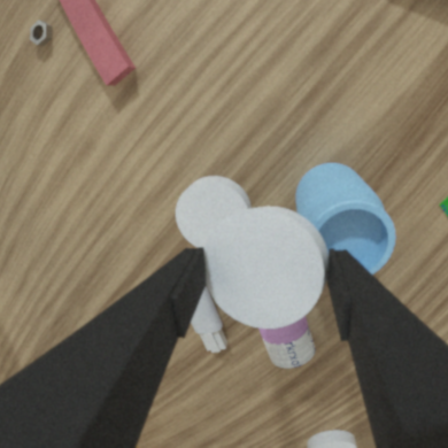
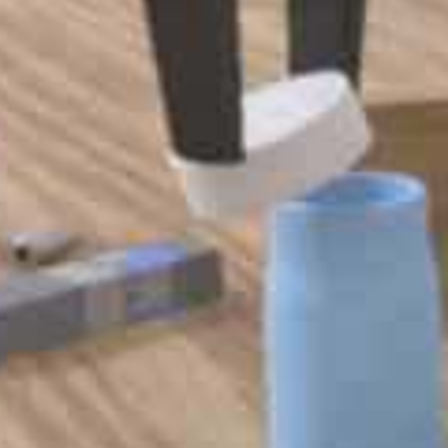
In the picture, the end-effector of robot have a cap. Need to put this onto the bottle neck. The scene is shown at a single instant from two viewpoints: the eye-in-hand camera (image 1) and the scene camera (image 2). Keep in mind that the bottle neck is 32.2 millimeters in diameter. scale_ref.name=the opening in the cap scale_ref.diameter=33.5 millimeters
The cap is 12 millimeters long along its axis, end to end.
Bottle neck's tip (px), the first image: [352, 243]
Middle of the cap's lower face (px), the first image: [271, 262]
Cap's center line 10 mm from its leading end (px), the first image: [262, 269]
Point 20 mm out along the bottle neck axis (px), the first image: [364, 269]
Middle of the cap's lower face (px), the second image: [282, 173]
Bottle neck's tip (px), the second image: [347, 190]
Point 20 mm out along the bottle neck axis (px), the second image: [344, 94]
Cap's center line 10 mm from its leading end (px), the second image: [262, 127]
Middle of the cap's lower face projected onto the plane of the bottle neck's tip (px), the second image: [284, 223]
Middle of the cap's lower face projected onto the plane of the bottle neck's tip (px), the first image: [272, 249]

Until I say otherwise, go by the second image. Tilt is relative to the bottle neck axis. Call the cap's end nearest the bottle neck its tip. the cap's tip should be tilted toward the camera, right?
yes

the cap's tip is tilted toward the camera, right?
no

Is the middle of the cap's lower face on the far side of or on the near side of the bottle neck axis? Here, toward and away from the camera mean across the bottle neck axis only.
Near side

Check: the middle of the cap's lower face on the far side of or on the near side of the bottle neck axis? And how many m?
0.025 m to the near side

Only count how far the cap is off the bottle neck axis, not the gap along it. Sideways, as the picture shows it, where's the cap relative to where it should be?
Too far left

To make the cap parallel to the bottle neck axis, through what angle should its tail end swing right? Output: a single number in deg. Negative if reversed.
20

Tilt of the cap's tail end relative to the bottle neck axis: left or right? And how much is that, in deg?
20° left
